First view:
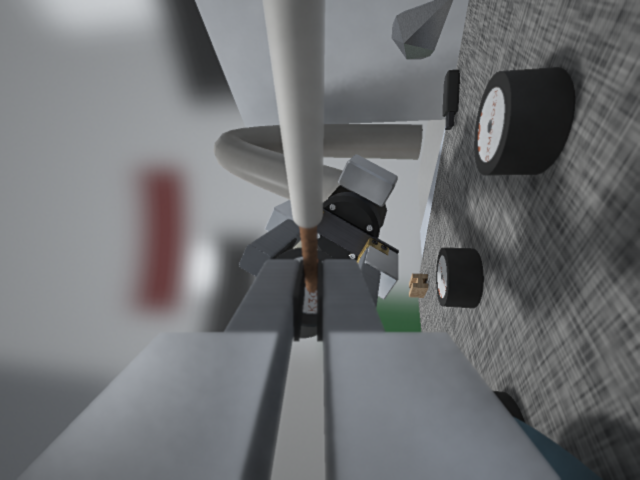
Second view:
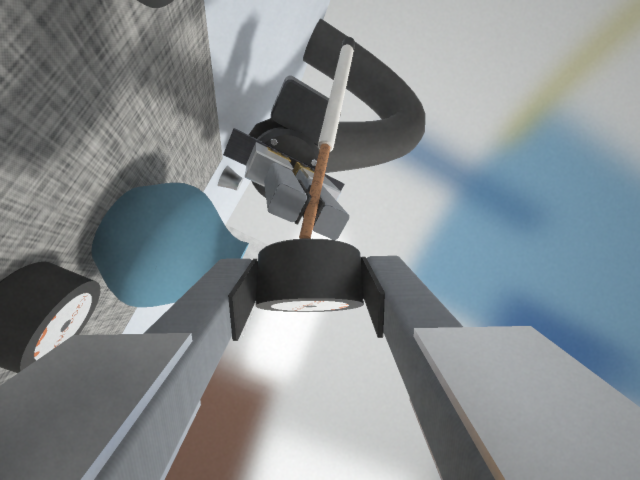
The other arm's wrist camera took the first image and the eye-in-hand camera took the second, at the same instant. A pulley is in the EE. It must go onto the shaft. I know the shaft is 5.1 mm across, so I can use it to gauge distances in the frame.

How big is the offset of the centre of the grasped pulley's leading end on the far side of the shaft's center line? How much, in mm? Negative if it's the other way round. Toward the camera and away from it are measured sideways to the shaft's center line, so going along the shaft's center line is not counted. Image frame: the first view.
5.5
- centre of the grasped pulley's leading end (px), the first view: (309, 283)
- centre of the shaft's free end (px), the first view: (312, 287)
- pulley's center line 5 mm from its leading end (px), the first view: (307, 287)
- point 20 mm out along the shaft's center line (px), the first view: (313, 302)
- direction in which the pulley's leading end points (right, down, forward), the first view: [0.24, -0.52, -0.82]
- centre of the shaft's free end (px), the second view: (304, 237)
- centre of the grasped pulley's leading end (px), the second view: (309, 254)
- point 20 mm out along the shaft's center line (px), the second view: (294, 282)
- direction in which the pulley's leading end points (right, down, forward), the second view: [-0.02, -0.94, 0.33]
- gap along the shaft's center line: 9.2 mm
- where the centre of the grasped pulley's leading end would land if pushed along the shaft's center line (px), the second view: (313, 234)
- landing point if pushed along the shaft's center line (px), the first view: (308, 275)
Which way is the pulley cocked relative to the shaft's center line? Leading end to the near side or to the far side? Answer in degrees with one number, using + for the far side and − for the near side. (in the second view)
-8
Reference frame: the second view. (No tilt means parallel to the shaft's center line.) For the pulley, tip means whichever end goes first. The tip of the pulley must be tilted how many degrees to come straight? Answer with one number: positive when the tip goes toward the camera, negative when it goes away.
-8°
